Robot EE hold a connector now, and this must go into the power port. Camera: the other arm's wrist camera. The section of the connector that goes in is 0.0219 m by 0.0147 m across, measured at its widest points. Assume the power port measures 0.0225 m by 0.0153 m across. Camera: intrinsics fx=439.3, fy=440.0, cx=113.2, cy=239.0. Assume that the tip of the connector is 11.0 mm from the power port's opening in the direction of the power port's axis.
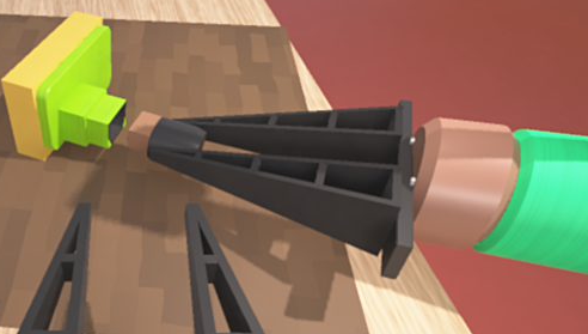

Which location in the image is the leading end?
(134, 130)
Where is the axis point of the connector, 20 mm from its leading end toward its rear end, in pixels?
(165, 140)
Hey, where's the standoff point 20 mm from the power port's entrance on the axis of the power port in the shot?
(148, 133)
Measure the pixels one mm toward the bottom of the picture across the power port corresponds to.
1.7
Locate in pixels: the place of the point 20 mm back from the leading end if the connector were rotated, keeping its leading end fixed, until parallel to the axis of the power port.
(165, 139)
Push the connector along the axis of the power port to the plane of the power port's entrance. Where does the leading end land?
(117, 125)
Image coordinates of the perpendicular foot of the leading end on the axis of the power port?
(134, 129)
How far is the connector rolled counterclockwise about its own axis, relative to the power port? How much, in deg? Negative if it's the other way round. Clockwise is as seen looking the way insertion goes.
-5
